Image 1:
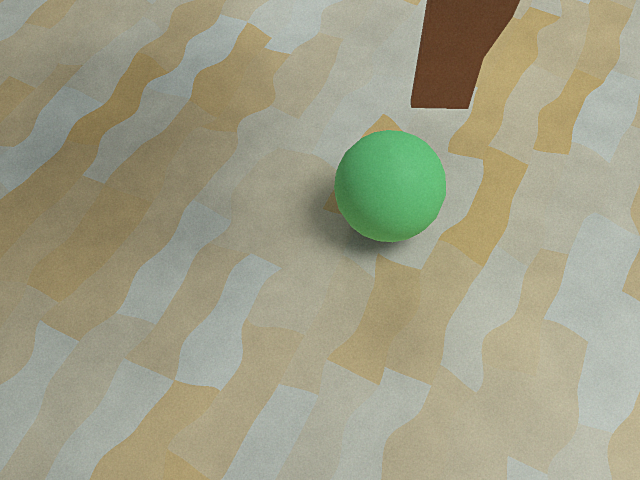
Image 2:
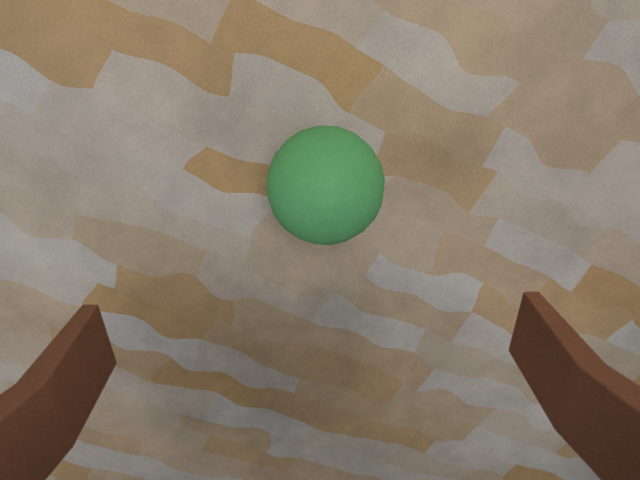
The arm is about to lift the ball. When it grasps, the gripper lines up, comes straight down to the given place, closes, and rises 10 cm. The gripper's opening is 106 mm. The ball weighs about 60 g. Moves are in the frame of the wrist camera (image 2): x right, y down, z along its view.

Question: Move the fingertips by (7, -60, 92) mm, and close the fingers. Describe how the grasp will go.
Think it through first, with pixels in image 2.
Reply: Open fingertips: (219, 164) and (443, 159)
Their height above the table: 32 mm
Way in: clear.
The fingers overlap it by 26 mm from their tips.
Width at the pads: 56 mm
Once gripped, the pads press on it about 15° from head-on.
Weight: about 60 g
Center of mass: (325, 186), 14 mm horizontally from the middle of where it's gripped
The pads can hold that.
Answer: It's held firmly, and lifts cleanly.
